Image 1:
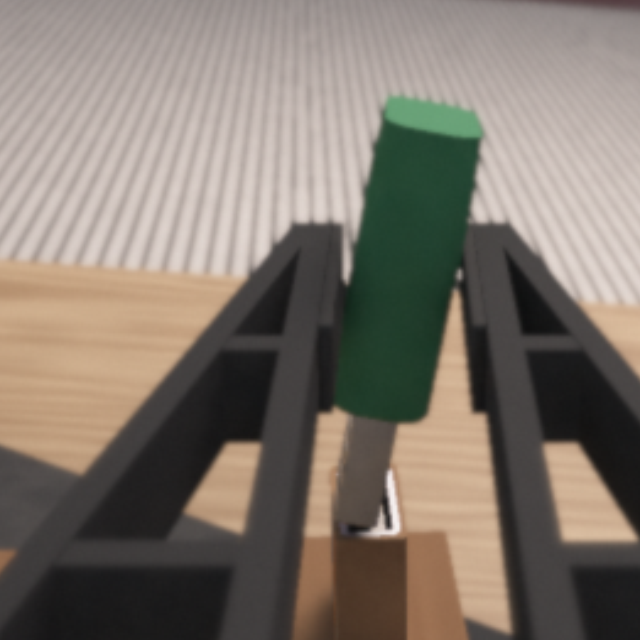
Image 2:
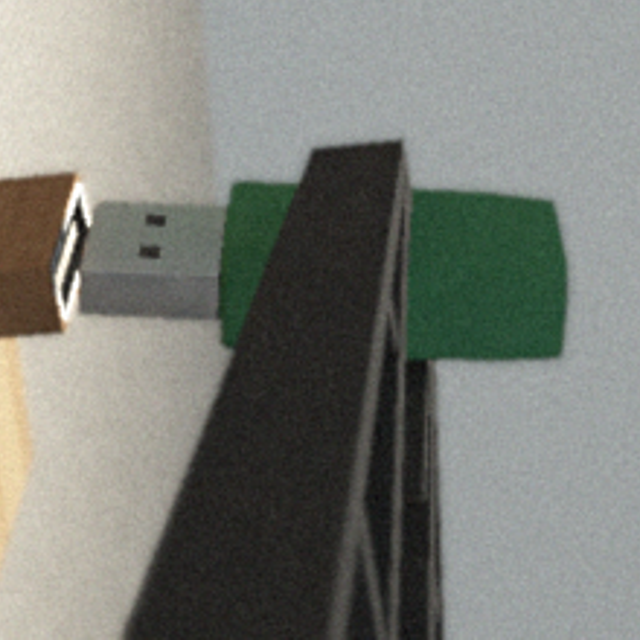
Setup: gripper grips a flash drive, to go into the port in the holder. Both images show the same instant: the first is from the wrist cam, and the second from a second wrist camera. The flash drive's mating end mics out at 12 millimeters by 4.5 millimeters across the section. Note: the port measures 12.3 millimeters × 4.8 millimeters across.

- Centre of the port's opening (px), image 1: (367, 500)
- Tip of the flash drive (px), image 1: (356, 497)
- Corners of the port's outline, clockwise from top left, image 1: (342, 471), (385, 469), (394, 531), (347, 533)
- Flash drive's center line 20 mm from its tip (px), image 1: (392, 315)
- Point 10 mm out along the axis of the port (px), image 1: (366, 414)
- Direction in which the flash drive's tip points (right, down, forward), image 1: [-0.19, 0.96, 0.21]
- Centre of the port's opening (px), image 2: (71, 249)
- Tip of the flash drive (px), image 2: (86, 255)
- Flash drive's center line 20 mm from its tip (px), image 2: (317, 266)
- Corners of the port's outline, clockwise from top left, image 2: (78, 188), (89, 231), (64, 315), (53, 269)
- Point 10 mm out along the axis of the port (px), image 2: (182, 239)
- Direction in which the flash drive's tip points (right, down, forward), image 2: [-1.00, -0.04, 0.01]
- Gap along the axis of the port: 2 mm
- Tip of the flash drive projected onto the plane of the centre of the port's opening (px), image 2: (62, 258)
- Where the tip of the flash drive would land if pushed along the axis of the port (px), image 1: (356, 516)
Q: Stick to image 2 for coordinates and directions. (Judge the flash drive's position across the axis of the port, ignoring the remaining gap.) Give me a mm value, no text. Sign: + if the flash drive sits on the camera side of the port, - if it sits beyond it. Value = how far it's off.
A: 3
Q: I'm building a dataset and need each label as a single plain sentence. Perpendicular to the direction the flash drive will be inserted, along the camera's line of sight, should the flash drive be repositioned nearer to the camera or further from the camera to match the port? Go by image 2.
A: It should be repositioned further from the camera.
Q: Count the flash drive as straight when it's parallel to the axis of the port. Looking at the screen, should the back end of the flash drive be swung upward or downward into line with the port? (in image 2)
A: upward
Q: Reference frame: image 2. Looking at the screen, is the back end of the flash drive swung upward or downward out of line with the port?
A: downward
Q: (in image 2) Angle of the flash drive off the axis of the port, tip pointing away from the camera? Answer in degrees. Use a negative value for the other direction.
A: -8
